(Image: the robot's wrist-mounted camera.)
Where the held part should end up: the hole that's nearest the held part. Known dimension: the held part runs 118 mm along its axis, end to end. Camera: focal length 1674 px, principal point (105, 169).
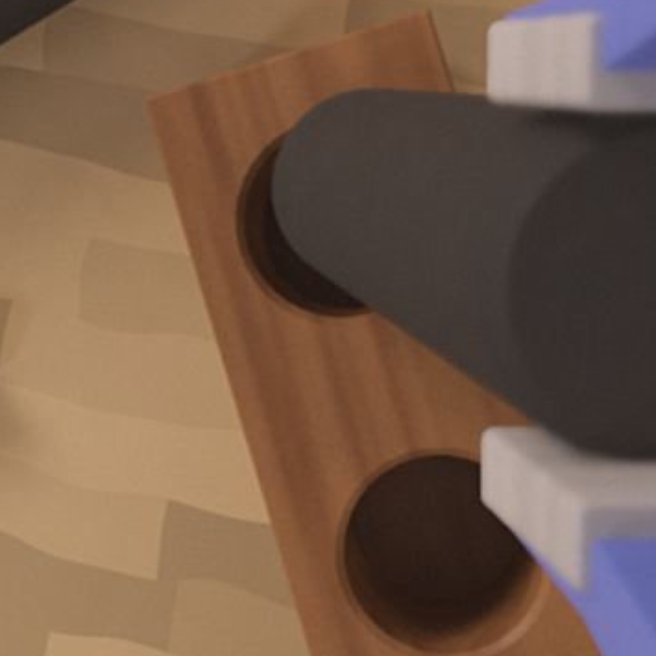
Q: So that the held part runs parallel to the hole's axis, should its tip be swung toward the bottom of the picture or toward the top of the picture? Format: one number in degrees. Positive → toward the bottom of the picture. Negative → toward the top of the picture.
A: 6.4

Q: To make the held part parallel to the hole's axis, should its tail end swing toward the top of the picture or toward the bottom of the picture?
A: up

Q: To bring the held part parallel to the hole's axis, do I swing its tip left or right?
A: right

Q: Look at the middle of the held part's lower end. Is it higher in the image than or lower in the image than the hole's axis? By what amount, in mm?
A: higher, 5 mm

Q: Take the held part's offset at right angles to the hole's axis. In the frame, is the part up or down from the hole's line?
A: It's up from the line in the frame.
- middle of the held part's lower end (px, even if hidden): (367, 186)
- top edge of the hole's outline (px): (339, 123)
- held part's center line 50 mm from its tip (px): (451, 215)
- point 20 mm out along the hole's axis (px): (336, 217)
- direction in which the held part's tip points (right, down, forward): [-0.05, -0.06, 1.00]
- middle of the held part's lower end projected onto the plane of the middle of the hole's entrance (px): (368, 187)
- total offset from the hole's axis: 7 mm
